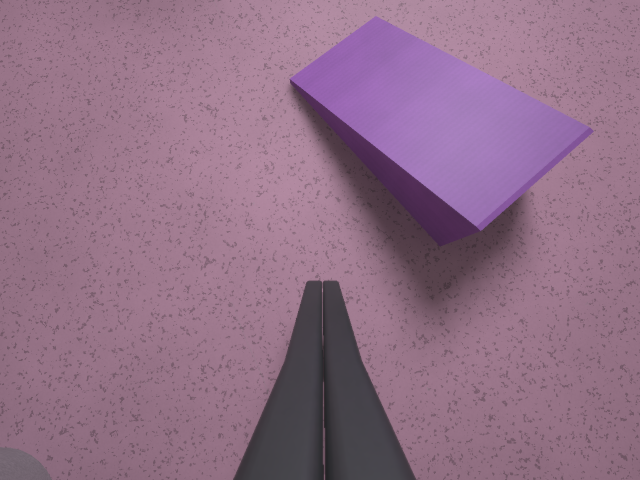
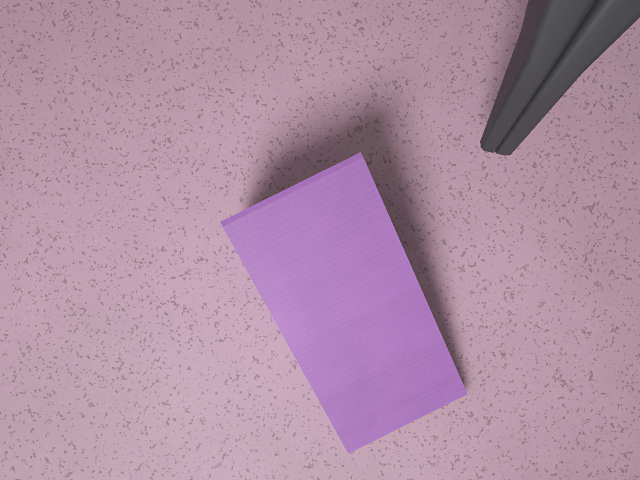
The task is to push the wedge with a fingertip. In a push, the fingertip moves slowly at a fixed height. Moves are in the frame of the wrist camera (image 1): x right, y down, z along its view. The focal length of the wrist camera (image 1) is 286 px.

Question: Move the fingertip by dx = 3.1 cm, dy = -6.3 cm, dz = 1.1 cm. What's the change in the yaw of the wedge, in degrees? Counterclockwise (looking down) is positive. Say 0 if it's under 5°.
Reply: -16

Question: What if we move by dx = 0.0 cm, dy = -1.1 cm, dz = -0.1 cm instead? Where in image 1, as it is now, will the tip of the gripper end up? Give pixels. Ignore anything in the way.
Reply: [322, 256]
